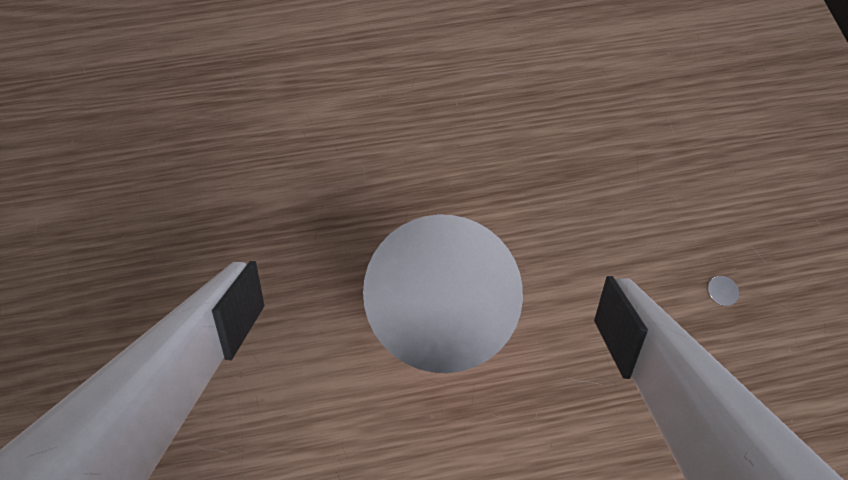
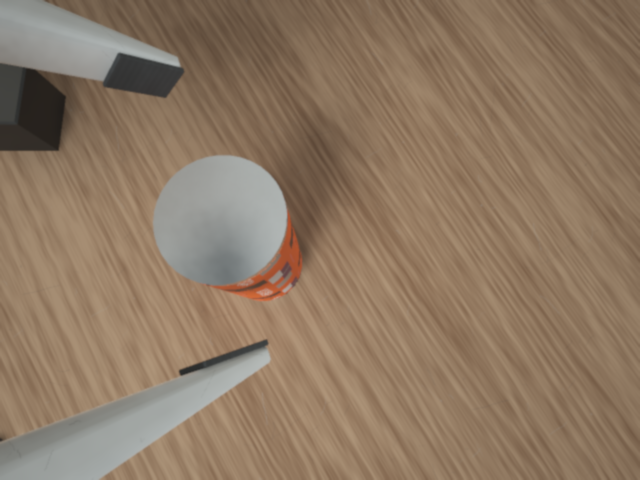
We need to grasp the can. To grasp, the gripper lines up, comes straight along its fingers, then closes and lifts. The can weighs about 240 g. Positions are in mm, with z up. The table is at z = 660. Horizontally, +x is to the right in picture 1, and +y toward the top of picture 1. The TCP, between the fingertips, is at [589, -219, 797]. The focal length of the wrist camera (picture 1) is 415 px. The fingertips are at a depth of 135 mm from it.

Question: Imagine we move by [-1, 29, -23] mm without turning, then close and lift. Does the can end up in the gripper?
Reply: Yes

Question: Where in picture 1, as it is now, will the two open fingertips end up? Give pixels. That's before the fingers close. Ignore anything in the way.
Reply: [288, 222] and [565, 233]

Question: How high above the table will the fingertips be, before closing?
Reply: 114 mm

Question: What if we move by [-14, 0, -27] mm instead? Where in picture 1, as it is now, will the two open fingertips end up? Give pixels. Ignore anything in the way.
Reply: [250, 296] and [533, 308]

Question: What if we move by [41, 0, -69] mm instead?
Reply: [399, 309] and [626, 319]

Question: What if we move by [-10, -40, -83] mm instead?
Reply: [295, 394] and [519, 405]

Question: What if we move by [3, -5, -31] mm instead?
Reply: [297, 310] and [577, 322]
